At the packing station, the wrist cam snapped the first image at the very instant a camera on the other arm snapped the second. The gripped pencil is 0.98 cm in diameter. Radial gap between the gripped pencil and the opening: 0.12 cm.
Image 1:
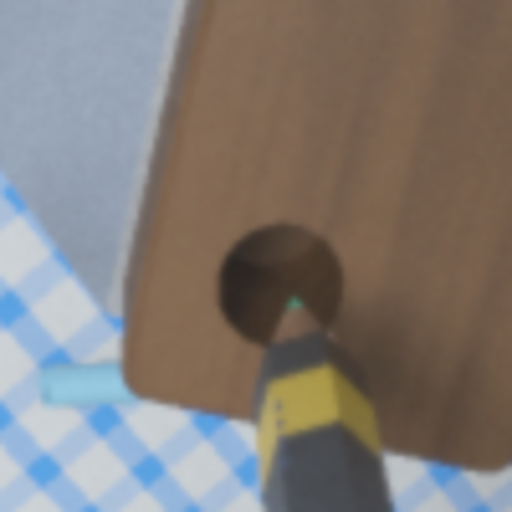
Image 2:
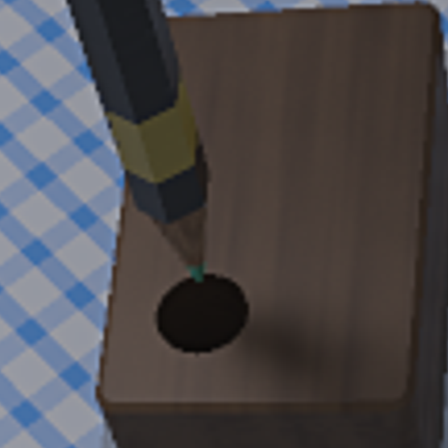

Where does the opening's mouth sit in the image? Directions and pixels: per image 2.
(202, 313)
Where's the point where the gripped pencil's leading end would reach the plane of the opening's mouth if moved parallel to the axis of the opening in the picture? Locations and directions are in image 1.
(290, 280)
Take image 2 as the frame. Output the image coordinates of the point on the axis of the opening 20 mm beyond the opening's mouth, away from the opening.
(175, 227)
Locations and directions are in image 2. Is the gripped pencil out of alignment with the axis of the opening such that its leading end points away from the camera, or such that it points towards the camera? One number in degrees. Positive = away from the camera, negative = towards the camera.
0.0
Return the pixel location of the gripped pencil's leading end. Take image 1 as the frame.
(294, 304)
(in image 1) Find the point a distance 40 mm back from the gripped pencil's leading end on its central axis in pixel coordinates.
(322, 480)
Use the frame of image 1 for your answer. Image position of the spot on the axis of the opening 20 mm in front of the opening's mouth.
(291, 363)
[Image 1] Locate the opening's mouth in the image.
(280, 287)
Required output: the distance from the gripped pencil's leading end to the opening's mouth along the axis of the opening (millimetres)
7 mm
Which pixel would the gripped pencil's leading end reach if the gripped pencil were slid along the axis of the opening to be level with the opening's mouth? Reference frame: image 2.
(208, 307)
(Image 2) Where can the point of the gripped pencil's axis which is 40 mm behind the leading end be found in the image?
(141, 87)
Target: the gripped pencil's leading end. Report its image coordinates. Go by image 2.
(200, 279)
